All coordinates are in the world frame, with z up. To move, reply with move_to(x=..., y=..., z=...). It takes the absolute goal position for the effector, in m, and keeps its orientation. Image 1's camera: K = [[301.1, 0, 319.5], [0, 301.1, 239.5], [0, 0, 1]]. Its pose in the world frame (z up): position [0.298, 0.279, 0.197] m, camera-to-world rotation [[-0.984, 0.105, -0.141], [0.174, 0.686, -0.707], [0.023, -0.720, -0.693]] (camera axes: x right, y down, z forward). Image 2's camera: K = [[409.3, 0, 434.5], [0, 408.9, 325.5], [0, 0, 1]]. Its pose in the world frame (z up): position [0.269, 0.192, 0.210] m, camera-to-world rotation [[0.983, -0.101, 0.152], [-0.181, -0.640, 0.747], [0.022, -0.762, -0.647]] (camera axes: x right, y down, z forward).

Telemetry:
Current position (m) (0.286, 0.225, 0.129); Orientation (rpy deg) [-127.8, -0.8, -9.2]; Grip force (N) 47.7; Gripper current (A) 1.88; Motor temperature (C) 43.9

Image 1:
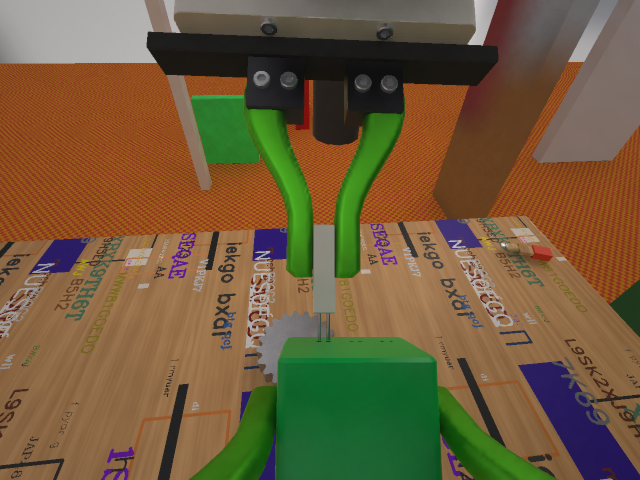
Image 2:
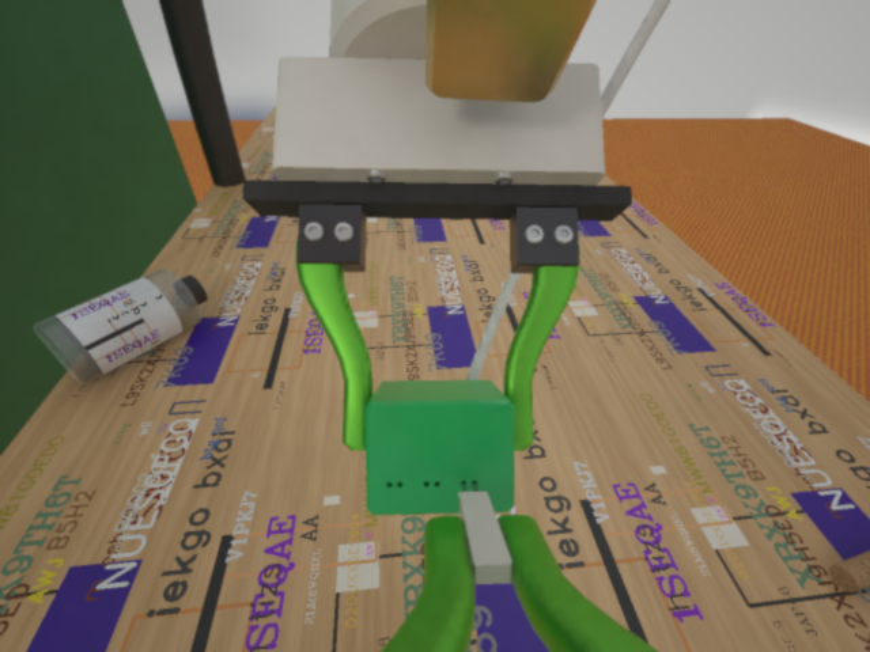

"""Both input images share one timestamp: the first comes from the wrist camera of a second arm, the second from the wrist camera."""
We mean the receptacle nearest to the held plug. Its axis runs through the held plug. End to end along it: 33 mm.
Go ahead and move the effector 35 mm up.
move_to(x=0.286, y=0.225, z=0.164)
